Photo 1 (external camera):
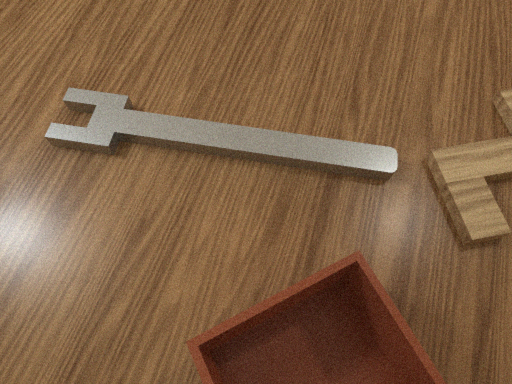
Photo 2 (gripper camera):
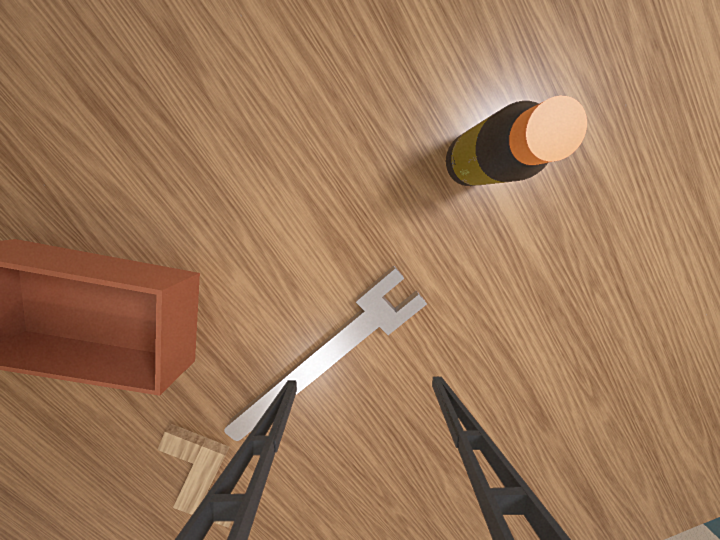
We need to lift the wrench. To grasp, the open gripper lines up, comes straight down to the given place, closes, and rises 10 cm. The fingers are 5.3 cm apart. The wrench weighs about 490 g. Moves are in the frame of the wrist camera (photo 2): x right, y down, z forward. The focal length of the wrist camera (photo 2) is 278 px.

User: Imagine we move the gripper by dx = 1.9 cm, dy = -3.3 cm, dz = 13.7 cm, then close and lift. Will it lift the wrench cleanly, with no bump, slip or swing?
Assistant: No.

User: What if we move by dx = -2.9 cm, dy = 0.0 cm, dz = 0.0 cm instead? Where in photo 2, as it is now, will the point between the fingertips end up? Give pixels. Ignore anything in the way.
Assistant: [290, 382]

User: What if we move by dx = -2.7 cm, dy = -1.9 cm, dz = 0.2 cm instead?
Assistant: [298, 333]

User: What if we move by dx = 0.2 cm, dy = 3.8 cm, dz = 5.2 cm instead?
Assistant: [366, 412]

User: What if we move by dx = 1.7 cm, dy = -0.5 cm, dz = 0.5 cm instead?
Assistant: [406, 366]

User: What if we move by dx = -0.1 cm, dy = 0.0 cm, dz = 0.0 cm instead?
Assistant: [362, 382]

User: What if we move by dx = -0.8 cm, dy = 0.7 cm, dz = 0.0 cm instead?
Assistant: [343, 401]

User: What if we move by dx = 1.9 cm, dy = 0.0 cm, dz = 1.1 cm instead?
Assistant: [407, 374]

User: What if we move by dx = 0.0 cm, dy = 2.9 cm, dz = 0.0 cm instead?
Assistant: [364, 456]
